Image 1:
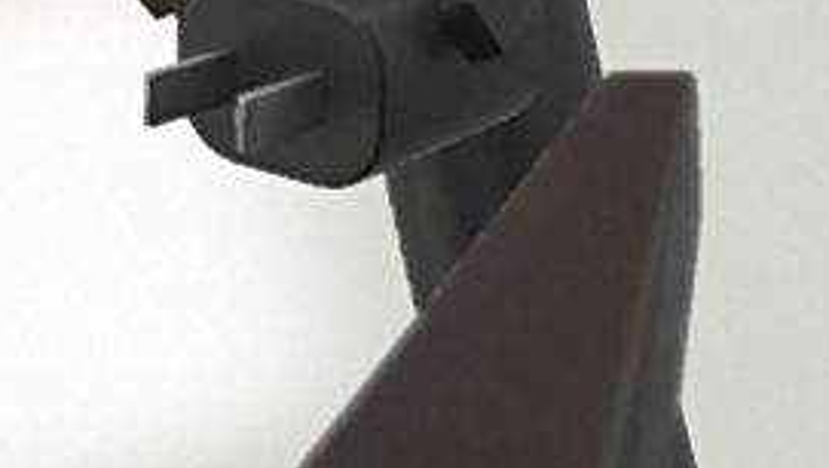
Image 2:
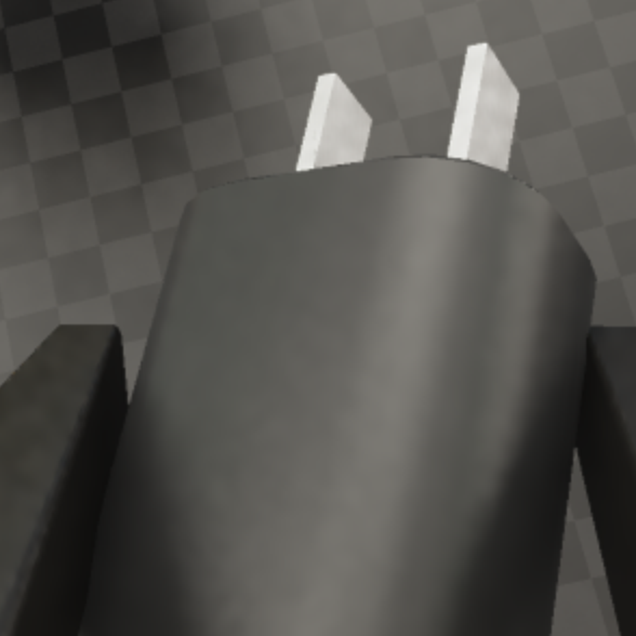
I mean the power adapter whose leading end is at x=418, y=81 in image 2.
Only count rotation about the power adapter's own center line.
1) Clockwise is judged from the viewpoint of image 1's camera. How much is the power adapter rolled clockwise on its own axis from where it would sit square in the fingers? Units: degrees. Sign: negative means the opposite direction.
28
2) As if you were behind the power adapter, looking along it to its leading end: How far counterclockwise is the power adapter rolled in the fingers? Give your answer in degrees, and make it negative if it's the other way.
28
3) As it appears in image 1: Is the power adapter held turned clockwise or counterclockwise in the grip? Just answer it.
clockwise
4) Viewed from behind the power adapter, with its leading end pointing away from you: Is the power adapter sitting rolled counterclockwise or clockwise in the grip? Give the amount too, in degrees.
28 degrees counterclockwise
